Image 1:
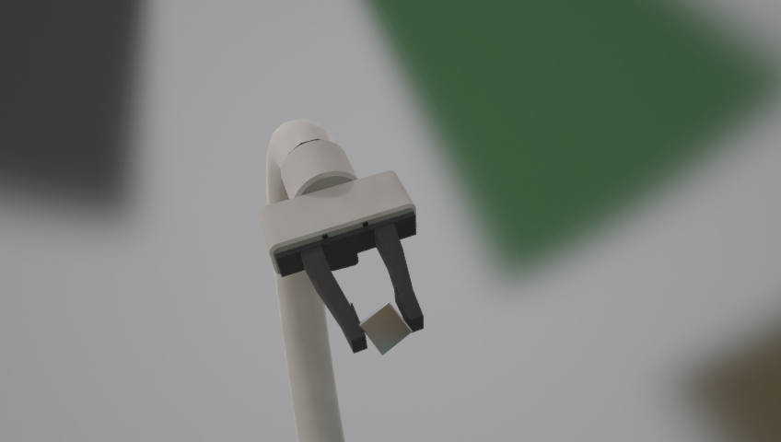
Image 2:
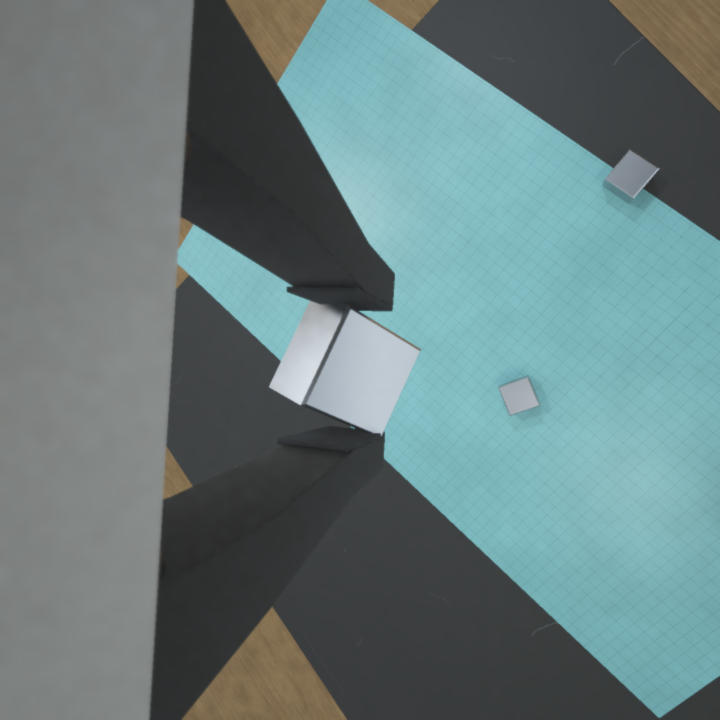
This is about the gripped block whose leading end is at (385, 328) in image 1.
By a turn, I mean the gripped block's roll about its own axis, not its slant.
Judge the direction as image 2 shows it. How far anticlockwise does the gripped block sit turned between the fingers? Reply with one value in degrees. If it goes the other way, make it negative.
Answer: -20
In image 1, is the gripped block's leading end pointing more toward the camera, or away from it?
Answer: toward
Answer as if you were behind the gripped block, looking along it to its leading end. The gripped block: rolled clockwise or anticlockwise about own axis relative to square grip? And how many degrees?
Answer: 20° clockwise
